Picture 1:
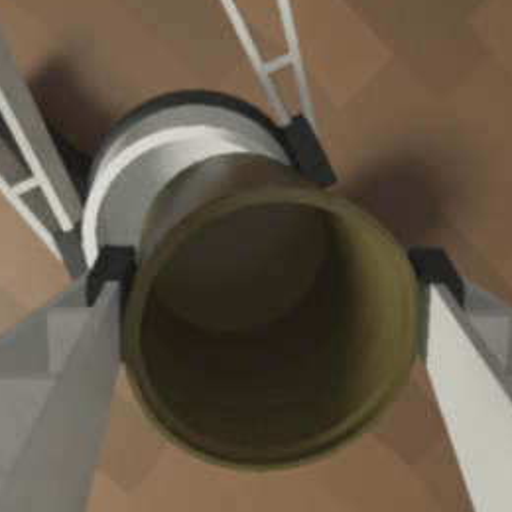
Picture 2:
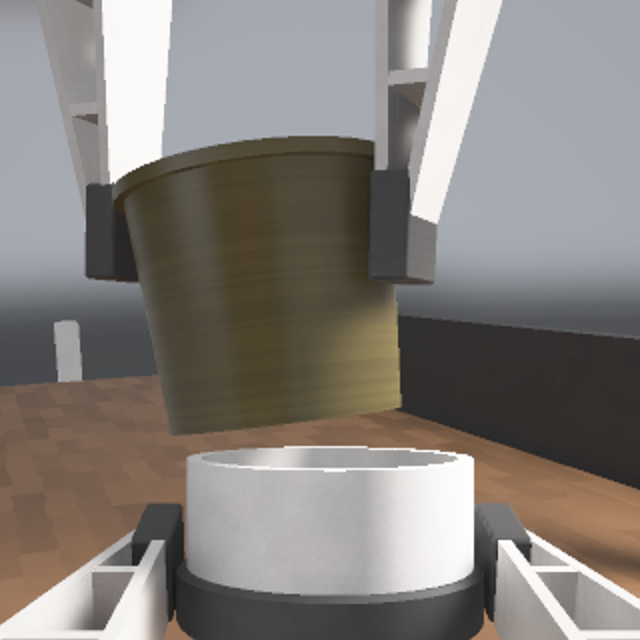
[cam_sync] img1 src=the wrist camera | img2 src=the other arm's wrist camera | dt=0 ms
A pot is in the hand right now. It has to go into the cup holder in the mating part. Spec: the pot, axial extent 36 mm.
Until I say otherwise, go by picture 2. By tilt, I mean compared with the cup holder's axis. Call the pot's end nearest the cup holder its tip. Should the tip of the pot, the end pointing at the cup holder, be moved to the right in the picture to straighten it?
No
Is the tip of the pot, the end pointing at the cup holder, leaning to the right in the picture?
Yes
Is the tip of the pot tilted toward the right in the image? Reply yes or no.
yes
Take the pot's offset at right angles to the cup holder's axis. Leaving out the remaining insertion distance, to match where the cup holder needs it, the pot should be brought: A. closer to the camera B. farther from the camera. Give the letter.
A
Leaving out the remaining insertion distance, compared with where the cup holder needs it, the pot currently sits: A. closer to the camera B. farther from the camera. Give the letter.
B
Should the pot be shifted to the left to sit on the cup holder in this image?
No
